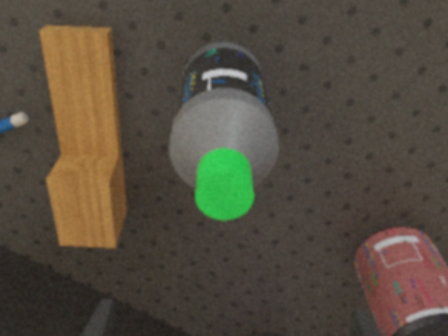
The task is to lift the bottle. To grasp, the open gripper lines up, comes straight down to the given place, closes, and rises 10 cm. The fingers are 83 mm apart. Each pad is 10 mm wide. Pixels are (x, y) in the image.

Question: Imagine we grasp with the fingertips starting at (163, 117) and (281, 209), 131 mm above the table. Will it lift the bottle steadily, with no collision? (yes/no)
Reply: yes
